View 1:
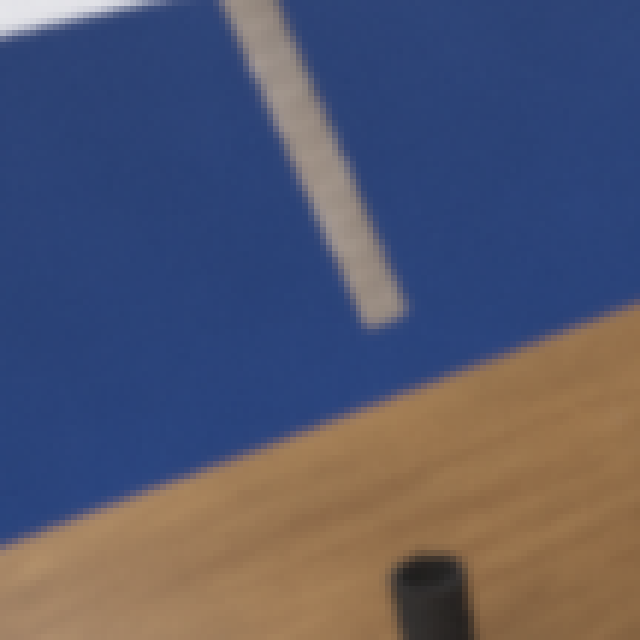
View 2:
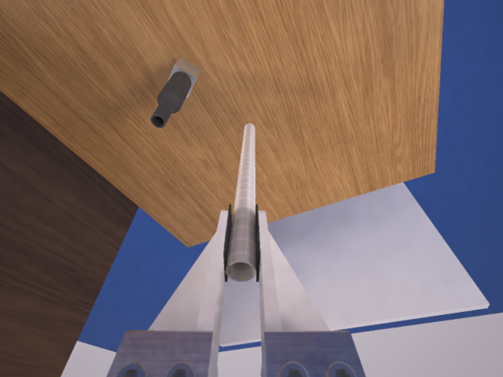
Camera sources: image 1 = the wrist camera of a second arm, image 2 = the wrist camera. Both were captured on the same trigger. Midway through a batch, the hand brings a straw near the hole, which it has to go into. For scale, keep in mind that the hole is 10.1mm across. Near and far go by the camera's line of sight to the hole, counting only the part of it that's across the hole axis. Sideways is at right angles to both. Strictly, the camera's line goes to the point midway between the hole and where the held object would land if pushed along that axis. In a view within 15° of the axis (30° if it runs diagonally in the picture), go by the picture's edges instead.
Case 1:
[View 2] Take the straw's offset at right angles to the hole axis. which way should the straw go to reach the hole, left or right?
left
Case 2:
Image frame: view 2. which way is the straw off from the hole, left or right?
right
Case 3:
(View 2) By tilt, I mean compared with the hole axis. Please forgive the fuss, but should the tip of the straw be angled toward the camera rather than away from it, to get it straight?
Yes
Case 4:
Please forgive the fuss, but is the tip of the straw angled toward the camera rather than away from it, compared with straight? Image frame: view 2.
No
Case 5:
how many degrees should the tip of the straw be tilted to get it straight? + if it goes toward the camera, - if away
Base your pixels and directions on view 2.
+11.7°
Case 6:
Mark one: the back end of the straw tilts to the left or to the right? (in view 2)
left
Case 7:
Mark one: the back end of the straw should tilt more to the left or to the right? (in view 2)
right
